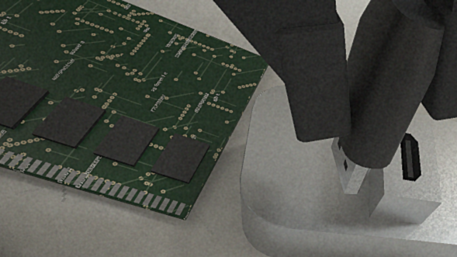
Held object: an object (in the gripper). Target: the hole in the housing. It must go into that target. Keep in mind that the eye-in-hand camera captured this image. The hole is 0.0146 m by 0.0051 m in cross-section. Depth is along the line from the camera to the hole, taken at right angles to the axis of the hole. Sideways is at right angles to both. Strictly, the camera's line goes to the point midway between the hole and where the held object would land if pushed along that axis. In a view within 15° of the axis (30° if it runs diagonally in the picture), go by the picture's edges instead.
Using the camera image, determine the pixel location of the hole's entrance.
x=410, y=156
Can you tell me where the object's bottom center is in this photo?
x=346, y=170
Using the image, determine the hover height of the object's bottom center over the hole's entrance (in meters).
0.0028 m
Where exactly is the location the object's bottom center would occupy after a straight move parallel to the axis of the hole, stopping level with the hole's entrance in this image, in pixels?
x=344, y=177
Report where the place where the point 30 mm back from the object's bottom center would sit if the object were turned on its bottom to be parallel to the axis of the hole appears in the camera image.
x=395, y=52
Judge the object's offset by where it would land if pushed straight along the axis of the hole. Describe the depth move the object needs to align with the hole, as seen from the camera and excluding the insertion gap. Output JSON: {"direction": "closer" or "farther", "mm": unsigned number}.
{"direction": "farther", "mm": 15.4}
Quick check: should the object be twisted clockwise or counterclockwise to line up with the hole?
clockwise
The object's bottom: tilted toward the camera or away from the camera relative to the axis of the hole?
Toward
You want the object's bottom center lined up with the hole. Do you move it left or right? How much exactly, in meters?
Right, 0.0112 m
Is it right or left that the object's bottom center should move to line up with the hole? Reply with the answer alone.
Right
